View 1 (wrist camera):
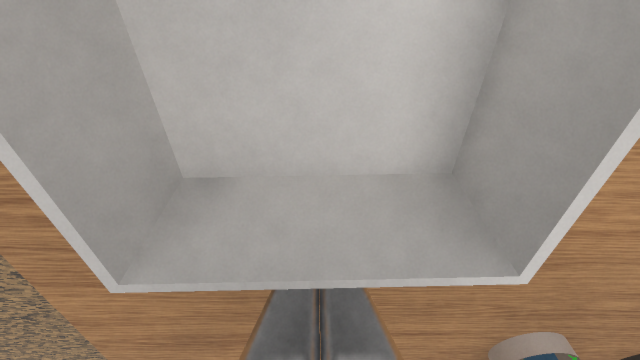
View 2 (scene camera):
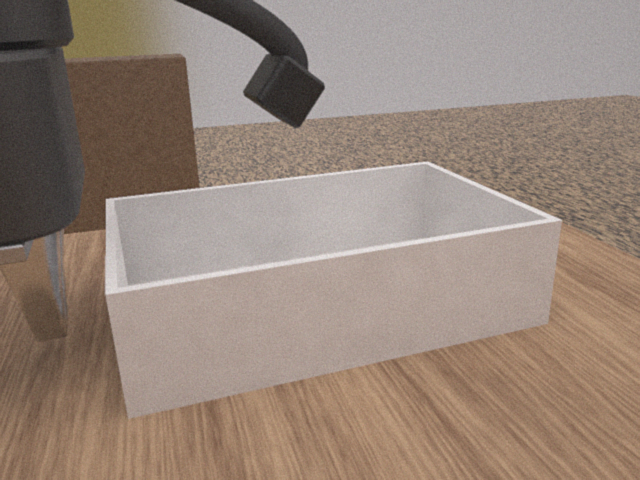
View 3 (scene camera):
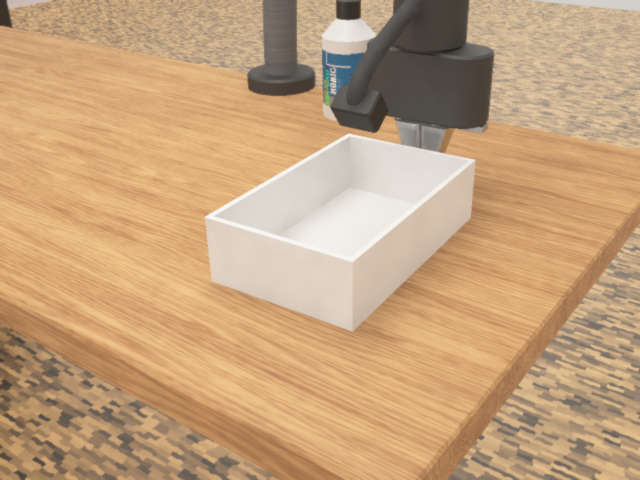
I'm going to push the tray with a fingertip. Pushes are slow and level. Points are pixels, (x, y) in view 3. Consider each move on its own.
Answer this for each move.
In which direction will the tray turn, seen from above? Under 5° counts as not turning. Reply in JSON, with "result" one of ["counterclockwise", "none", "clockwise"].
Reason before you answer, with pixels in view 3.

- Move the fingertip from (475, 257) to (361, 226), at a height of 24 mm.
Center of mass: (350, 226)
Looking along the push, its line passes 3 mm left of the center of mass.
That leaves almost no lever to turn it.
Answer: {"result": "none"}

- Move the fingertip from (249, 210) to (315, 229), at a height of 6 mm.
Center of mass: (350, 226)
Looking along the push, its line passes 2 mm left of the center of mass.
That leaves almost no lever to turn it.
Answer: {"result": "none"}

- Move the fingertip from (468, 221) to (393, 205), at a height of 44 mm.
Center of mass: (350, 226)
Looking along the push, its line passes 1 mm right of the center of mass.
That leaves almost no lever to turn it.
Answer: {"result": "none"}
